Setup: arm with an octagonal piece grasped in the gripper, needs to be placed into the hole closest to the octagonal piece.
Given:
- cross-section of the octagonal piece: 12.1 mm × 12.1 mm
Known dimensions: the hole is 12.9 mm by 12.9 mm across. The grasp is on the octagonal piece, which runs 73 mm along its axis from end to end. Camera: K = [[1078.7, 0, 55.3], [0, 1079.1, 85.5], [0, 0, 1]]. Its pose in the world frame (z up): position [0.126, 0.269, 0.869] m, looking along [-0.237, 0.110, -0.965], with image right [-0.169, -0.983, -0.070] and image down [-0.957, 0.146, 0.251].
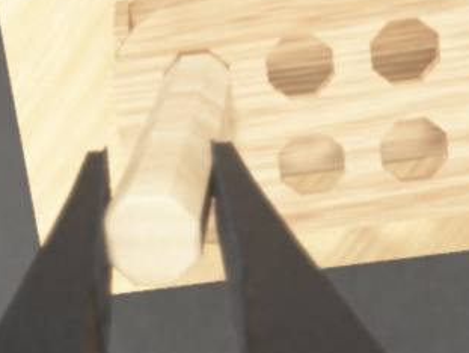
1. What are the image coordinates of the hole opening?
[197, 81]
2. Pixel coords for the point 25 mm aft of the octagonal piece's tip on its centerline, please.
[186, 126]
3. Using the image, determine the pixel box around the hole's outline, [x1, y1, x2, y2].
[163, 48, 231, 114]
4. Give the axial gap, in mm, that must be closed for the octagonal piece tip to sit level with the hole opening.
Hard to tell from nearly end-on: about 0 to 18 mm. A look from the side would help.
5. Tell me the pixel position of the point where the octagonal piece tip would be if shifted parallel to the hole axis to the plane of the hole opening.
[196, 74]
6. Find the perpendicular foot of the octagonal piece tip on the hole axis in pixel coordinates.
[200, 92]
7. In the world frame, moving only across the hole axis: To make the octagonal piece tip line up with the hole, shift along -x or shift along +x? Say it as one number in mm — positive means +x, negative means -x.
-1
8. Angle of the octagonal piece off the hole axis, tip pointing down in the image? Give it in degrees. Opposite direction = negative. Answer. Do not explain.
-1.1
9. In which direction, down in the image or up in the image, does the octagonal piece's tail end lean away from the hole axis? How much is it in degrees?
1.1 deg down
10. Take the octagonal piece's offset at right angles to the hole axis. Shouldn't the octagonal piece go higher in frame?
No
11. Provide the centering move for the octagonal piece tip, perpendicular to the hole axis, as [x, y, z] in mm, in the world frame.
[-1.4, 0.0, 0.0]
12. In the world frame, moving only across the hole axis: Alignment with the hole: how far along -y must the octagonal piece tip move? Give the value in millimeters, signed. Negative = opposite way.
0
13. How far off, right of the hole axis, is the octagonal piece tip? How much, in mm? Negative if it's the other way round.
0
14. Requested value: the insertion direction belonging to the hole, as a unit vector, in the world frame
[0.00, 0.00, -1.00]
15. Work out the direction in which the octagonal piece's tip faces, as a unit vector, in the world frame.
[0.00, -0.14, -0.99]
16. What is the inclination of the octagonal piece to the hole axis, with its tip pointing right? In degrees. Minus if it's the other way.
7.9
